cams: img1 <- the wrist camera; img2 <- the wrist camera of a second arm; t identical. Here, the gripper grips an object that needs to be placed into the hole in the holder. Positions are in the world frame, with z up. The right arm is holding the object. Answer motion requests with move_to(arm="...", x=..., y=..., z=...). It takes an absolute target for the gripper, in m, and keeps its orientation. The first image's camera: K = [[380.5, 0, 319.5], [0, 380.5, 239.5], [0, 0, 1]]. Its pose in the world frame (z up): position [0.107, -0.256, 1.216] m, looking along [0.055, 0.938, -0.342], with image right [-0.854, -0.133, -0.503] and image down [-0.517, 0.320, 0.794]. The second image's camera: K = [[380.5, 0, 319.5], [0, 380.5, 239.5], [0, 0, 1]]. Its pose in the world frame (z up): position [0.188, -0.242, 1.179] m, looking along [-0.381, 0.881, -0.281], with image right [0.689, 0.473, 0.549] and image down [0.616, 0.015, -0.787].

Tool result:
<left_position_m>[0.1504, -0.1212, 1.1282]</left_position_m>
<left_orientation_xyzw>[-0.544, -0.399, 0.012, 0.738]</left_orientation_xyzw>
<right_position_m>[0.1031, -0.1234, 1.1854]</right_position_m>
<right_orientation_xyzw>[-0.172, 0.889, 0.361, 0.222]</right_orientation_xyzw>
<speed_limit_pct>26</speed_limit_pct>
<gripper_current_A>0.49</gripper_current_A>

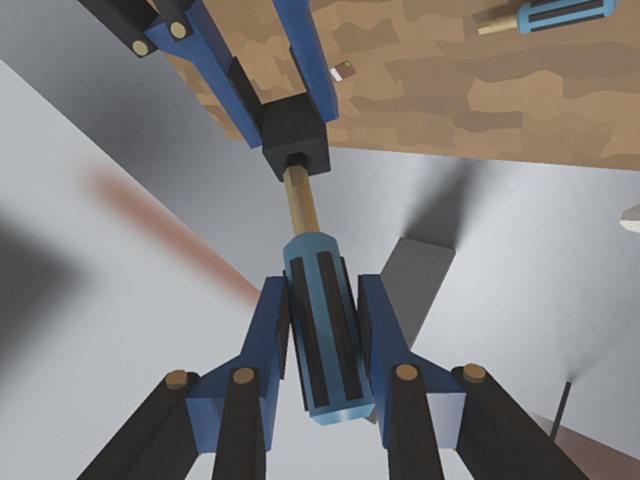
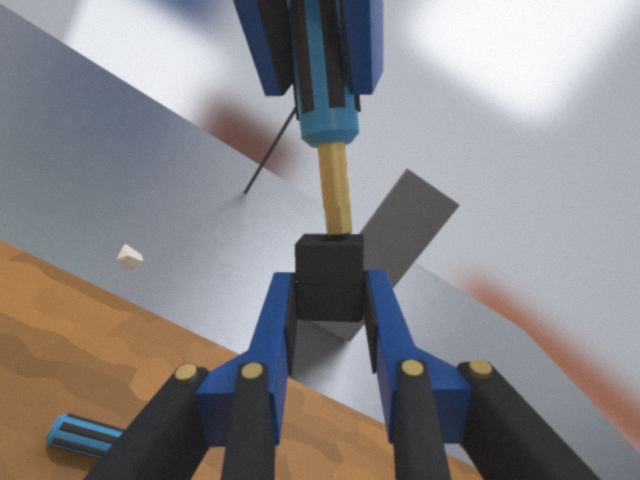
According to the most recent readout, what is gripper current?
0.49 A
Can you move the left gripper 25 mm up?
move_to(arm="left", x=0.1504, y=-0.1212, z=1.1532)
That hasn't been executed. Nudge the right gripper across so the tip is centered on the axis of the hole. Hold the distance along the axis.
move_to(arm="right", x=0.1028, y=-0.1281, z=1.1841)
